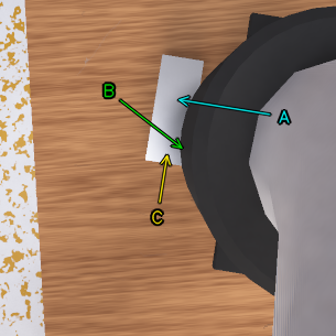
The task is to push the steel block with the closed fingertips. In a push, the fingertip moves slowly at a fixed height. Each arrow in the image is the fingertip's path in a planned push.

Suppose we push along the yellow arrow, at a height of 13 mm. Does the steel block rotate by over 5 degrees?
No
